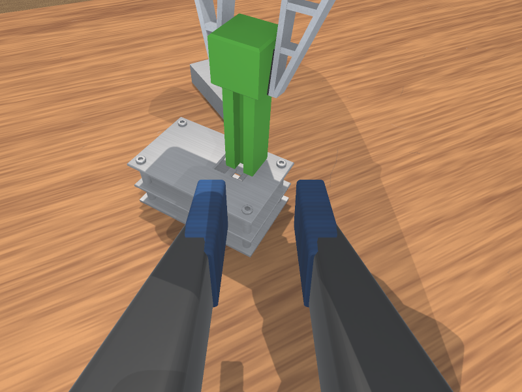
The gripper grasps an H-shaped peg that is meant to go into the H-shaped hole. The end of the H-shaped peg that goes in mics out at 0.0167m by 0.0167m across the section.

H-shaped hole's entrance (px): [236, 163]
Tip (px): [246, 161]
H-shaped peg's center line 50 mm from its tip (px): [247, 81]
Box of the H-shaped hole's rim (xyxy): [214, 150, 257, 178]
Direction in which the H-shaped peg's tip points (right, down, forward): [-0.04, 0.64, 0.77]
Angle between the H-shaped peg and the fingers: 10.5 degrees
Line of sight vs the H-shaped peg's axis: 45.4 degrees
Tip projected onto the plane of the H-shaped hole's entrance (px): [246, 163]
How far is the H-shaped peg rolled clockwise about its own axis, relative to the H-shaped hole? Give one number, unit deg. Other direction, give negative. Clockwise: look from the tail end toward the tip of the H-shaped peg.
0.0
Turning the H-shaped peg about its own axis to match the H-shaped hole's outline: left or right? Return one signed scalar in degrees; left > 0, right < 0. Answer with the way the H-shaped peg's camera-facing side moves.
0.0
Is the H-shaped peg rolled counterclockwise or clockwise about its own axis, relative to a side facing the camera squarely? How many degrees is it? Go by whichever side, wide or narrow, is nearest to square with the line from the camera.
Clockwise, 29.8 degrees
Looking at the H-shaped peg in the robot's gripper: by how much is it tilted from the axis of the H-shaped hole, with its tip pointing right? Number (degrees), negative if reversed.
0.0
